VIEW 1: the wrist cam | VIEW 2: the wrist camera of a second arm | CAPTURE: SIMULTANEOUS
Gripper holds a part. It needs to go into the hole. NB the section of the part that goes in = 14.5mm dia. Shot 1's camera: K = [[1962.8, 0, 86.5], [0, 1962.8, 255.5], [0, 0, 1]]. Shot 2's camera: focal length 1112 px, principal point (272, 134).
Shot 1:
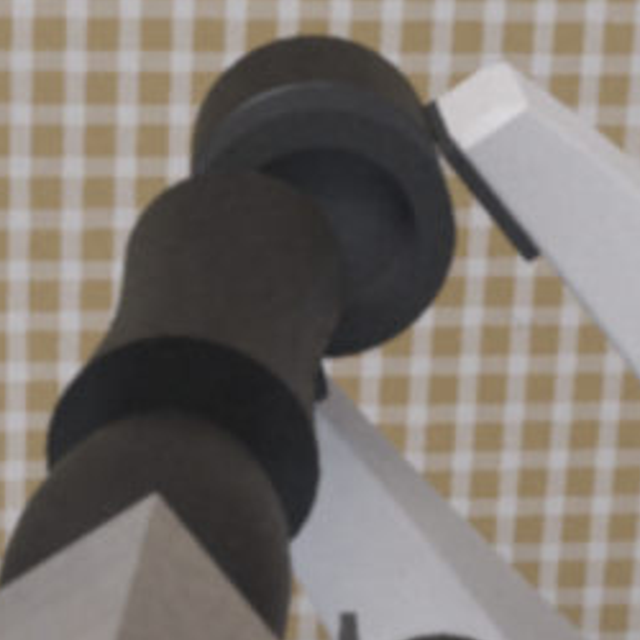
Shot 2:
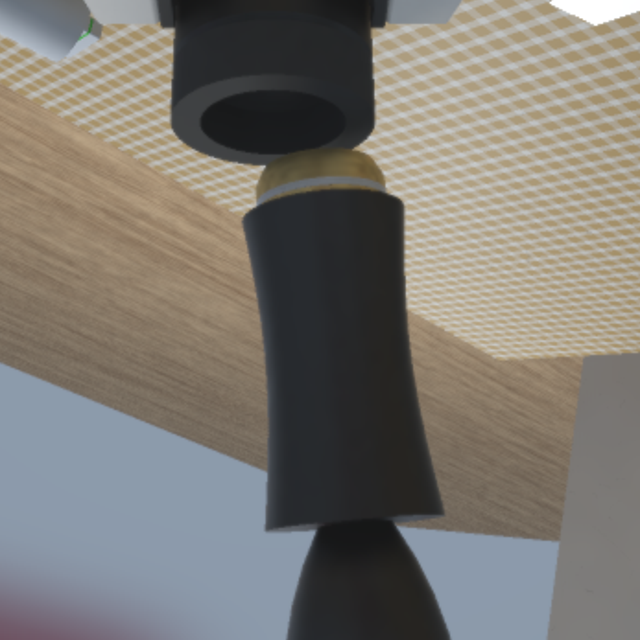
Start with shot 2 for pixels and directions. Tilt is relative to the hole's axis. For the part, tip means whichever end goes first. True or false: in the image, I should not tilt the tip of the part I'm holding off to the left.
True

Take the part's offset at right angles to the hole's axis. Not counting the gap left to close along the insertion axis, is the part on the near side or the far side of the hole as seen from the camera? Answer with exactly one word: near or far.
far

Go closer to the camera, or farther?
Closer.

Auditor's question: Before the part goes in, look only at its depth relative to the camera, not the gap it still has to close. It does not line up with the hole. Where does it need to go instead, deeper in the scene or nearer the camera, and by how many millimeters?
Nearer the camera, 4 mm

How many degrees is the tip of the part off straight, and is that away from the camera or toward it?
3.9°, toward the camera

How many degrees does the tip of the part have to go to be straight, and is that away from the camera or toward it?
3.9°, away from the camera

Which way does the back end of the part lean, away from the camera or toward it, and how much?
Away from the camera, 3.9 degrees.

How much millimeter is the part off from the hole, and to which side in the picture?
5 mm to the right

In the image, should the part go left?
Yes

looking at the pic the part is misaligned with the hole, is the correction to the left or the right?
to the left
